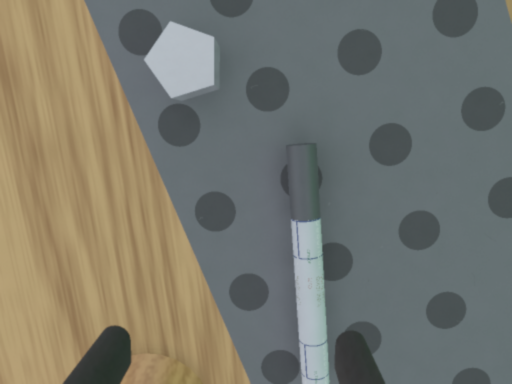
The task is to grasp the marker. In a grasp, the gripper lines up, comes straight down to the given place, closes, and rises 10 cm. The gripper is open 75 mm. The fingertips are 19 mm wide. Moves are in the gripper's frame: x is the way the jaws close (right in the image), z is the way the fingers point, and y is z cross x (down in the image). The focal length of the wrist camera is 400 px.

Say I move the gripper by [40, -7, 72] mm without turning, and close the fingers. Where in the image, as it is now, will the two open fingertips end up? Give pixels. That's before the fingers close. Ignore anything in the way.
[247, 264] and [385, 267]

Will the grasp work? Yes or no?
No
